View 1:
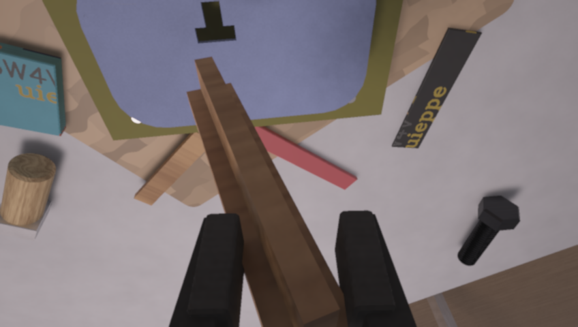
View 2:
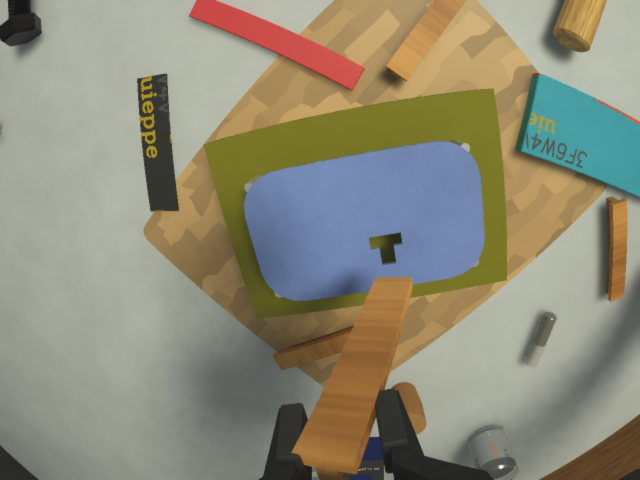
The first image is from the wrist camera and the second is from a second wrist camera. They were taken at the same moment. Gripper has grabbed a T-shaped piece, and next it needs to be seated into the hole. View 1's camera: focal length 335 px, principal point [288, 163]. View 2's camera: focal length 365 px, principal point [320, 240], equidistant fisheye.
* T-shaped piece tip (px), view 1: [207, 79]
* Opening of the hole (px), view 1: [213, 22]
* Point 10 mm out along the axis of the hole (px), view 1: [212, 32]
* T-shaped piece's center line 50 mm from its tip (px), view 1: [256, 191]
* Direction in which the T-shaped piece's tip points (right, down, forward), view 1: [-0.37, -0.63, 0.68]
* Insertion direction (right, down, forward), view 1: [-0.12, -0.68, 0.72]
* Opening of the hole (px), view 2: [387, 249]
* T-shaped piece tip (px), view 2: [395, 293]
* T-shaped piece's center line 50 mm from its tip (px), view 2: [363, 384]
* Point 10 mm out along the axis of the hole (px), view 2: [388, 258]
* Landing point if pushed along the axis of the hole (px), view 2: [387, 248]
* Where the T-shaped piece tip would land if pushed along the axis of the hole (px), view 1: [214, 24]
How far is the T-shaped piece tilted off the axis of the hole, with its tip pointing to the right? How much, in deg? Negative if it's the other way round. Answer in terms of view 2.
15
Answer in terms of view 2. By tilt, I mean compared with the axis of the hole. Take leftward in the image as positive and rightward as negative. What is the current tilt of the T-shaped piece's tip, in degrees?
-15°
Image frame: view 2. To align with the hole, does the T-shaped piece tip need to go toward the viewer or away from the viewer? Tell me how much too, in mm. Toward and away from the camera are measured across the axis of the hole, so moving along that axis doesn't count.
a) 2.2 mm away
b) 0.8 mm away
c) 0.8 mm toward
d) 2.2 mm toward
b
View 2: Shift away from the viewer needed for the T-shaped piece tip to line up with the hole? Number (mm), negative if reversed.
0.8
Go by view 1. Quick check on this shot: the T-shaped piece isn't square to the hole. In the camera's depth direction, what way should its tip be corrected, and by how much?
Toward the camera, 4°
